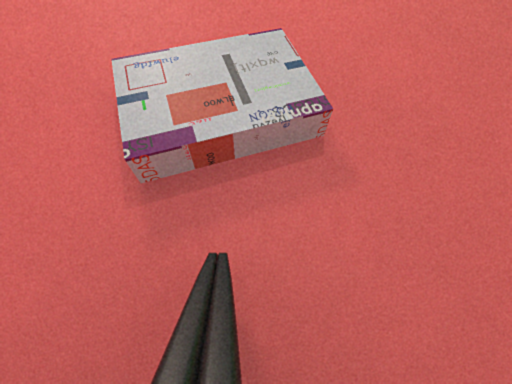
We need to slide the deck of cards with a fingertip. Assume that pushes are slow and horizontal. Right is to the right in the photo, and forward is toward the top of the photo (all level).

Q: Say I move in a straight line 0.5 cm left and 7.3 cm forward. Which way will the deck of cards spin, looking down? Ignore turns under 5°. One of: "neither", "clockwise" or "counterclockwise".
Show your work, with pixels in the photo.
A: The push goes from [219, 264] to [217, 102].
In the photo, it goes mostly up.
The center of mass is at [218, 97].
The push's line passes through the center of mass.
Pushing up, through the center of mass, slides it with almost no turn.
Answer: neither

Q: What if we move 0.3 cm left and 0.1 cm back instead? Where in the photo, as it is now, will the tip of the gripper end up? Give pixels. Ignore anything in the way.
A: [207, 268]

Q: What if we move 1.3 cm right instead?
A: [258, 264]

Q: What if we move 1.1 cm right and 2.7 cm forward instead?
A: [253, 190]
